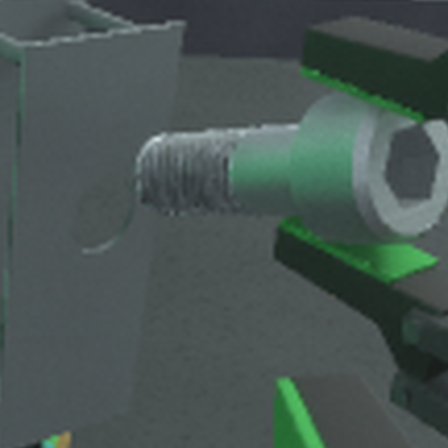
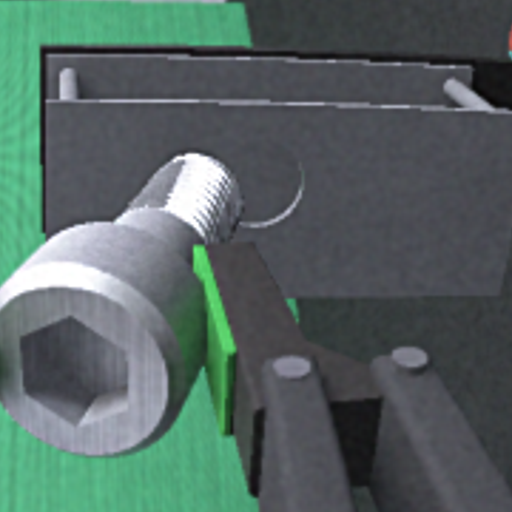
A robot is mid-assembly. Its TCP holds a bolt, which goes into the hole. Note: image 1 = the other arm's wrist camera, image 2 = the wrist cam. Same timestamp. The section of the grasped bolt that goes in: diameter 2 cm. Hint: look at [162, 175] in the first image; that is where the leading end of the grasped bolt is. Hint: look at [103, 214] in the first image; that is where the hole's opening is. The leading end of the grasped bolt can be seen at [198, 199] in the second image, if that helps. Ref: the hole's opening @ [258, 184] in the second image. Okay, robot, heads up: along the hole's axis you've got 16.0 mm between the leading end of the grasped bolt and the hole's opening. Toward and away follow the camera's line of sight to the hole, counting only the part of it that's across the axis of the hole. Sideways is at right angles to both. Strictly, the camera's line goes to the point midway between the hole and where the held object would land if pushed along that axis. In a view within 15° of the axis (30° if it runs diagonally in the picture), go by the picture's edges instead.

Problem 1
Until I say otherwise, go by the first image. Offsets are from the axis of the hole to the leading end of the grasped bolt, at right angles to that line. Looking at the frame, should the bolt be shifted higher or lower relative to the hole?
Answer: Lower
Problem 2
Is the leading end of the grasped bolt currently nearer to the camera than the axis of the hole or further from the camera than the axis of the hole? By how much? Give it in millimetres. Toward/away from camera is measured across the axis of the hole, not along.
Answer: Nearer, 6 mm
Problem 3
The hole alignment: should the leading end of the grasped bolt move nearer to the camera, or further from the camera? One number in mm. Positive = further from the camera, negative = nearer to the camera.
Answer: +6
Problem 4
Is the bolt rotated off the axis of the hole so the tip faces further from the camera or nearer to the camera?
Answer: Further
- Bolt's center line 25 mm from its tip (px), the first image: [238, 172]
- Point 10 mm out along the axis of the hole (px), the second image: [267, 202]
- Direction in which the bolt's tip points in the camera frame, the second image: [0.39, -0.37, 0.85]
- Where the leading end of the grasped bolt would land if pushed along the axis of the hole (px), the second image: [188, 170]
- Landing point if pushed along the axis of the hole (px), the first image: [120, 153]
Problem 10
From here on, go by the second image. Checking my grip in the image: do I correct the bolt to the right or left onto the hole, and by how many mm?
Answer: Right, 13 mm
